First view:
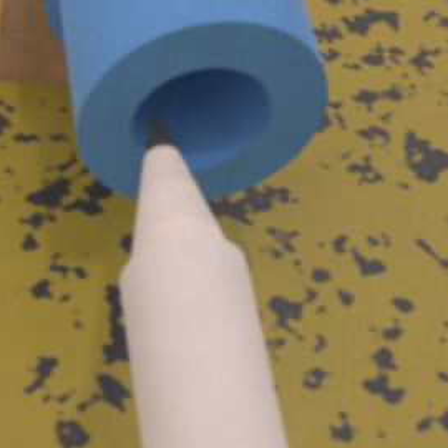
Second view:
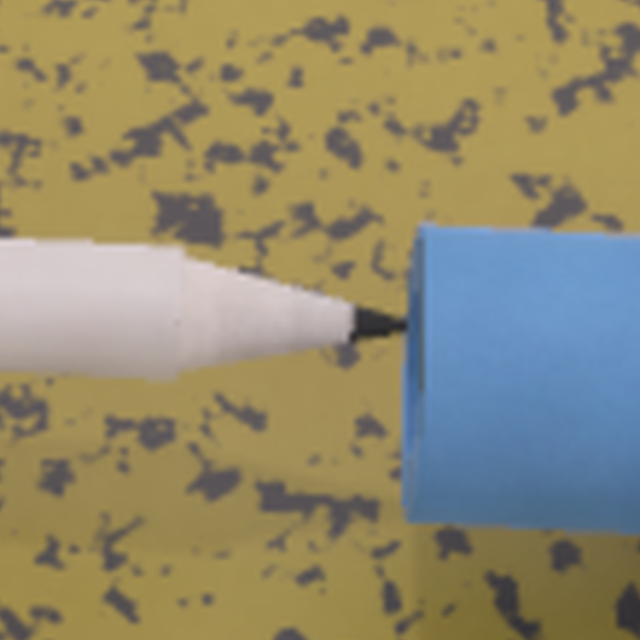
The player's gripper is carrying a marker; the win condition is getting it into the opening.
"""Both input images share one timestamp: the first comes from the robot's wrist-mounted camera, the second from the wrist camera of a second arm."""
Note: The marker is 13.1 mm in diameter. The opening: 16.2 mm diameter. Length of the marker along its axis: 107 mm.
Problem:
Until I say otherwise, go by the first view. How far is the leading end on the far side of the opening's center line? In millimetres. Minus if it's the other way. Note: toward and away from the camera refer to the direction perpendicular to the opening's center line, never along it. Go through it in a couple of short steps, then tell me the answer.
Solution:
The first view: leading end at [155, 122], opening at [200, 121]
The second view: leading end at [406, 326], opening at [412, 372]
Let g be the gap along the axis, d the offset away from the first view's camera, and s the offset to the right in the first view
s ≈ -5.0 mm
In the first view it looks -1.2 mm out along the axis: 0.72 g + 0.69 d + 0.02 s = -1.2
In the second view it looks 0.8 mm out along the axis: 1.0 g + 0.04 d - 0.06 s = 0.8
Solving: g = 0.6 mm, d = -2.2 mm
Final answer: -2.2
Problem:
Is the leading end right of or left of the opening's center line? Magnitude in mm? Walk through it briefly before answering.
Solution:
Leading end at [155, 122], opening at [200, 121]
Gap along the axis ≈ 0.6 mm
Pushed straight in, it lands at [154, 119]
Its miss has a component of 44.3 px left
Scale that way ≈ 8.92 px/mm
Offset = 44.3 / 8.92 = 5.0 mm
Final answer: left, 5.0 mm
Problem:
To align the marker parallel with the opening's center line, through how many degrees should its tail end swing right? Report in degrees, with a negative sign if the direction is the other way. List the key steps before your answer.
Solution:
Leading end at [155, 122]
30 mm back along its center line: [193, 335]
If it were straight, that would be at [193, 335]
The difference has a component of 0.0 px right
At about 10.18 px/mm, that's 0.0 / 10.18 = 0.0 mm
Its tail end leans asin(0.0 / 30) = 0° that way
Final answer: 0
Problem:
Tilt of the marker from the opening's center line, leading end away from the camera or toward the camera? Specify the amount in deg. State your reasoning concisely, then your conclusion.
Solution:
Leading end at [155, 122]
30 mm back along its center line: [193, 335]
If it were straight, that would be at [193, 335]
The difference has a component of 0.0 px away from the camera
At about 5.41 px/mm, that's 0.0 / 5.41 = 0.0 mm
Its tail end leans asin(0.0 / 30) = 0° that way
Final answer: 0°
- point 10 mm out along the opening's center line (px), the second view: [310, 367]
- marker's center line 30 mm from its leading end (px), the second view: [102, 310]
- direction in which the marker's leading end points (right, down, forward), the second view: [1.00, 0.05, -0.02]
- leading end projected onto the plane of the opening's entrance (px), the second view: [412, 326]
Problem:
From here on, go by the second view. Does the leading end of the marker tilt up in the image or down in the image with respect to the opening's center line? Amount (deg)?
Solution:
0°
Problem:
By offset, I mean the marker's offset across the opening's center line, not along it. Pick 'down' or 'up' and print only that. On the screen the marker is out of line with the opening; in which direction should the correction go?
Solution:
down
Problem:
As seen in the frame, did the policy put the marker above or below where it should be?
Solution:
Above
